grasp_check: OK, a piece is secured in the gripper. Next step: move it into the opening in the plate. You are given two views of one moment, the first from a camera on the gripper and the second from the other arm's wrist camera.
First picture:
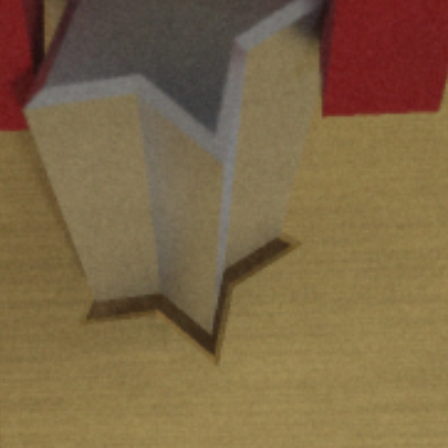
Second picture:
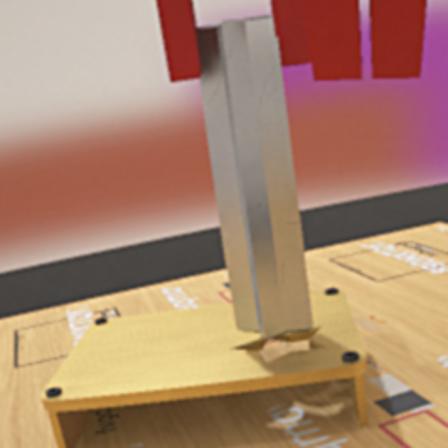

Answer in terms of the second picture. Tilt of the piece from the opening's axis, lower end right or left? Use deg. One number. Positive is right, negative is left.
0

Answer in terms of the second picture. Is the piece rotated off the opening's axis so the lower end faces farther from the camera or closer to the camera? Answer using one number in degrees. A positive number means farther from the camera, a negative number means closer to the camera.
0

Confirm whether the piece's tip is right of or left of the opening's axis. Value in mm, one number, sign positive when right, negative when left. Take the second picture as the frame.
0

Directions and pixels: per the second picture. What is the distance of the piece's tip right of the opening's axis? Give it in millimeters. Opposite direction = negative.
0

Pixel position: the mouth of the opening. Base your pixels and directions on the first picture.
[176, 248]

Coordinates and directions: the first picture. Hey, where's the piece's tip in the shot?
[177, 240]

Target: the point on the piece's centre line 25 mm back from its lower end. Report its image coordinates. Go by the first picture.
[175, 205]

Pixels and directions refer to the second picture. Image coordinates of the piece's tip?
[278, 327]

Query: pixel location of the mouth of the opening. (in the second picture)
[281, 342]

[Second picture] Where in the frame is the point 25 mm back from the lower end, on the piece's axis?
[269, 261]

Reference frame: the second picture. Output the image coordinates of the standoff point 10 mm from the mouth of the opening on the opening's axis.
[277, 316]

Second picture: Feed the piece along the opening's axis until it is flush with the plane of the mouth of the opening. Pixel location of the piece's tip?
[281, 342]

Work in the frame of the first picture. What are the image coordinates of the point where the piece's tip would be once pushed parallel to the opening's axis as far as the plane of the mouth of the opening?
[177, 247]
